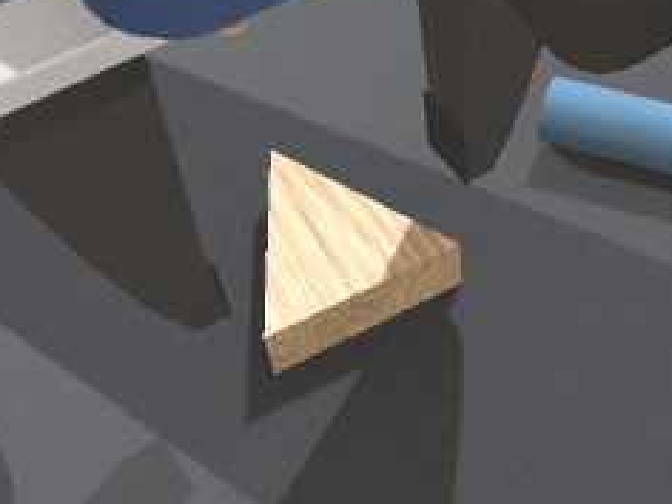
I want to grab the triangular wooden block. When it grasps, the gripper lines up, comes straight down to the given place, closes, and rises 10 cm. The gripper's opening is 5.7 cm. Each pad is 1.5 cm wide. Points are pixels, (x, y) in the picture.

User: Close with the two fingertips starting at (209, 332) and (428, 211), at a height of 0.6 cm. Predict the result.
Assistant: It's held firmly, and lifts cleanly.
